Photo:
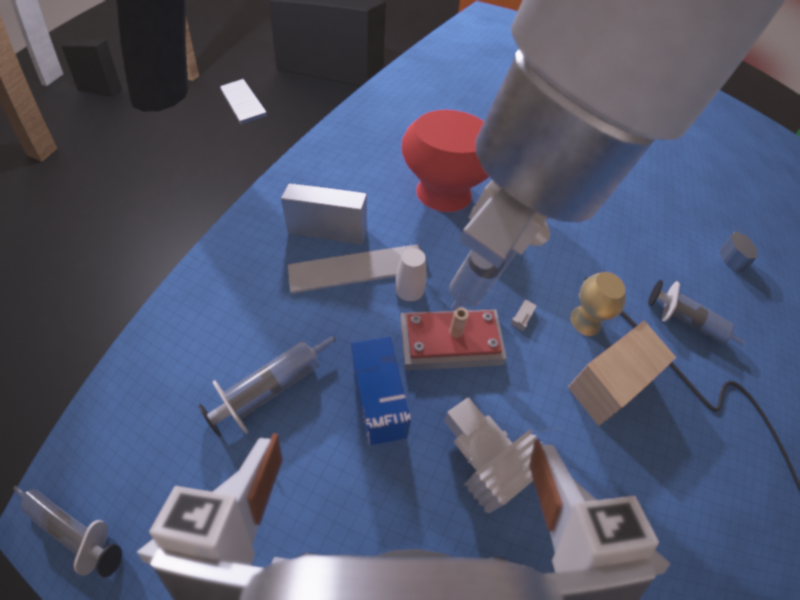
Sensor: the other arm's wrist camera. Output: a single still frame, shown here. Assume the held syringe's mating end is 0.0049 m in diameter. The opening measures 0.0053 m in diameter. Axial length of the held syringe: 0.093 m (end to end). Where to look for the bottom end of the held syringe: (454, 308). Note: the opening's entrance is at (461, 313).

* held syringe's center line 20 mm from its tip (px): (467, 290)
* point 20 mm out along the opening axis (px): (467, 293)
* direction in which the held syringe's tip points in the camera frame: [-0.24, 0.49, 0.84]
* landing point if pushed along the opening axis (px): (453, 314)
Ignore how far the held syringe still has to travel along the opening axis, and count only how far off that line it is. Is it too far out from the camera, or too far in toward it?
Too far in toward the camera, 3 mm.
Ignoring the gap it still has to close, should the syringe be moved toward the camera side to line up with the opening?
No
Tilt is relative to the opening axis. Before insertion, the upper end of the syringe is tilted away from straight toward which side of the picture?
Right
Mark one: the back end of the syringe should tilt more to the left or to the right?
left
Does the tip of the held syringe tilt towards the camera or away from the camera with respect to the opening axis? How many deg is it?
0.7 deg away
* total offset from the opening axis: 5 mm
